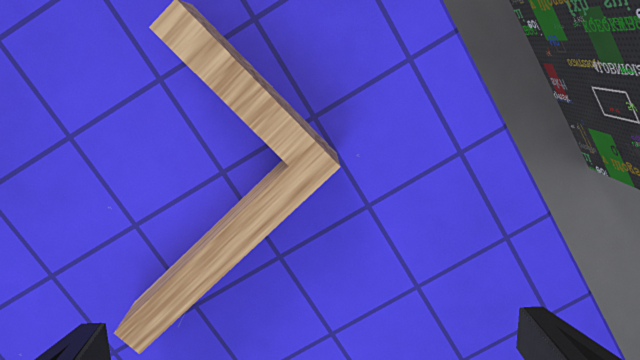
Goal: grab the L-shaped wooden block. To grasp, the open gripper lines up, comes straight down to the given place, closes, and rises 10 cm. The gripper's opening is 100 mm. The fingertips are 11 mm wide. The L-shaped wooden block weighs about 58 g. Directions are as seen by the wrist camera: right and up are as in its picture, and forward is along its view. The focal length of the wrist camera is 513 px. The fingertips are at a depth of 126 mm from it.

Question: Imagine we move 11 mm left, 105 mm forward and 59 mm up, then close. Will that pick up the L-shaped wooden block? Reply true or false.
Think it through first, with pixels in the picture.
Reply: Open fingertips: [180, 137] and [403, 130]
Their height above the table: 16 mm
Way in: clear.
The fingers overlap it by 14 mm from their tips.
Width at the pads: 30 mm
Once gripped, the pads press on it head-on.
Weight: about 58 g
Center of mass: [231, 184], 36 mm horizontally from the middle of where it's gripped
The pads can hold that.
Answer: true
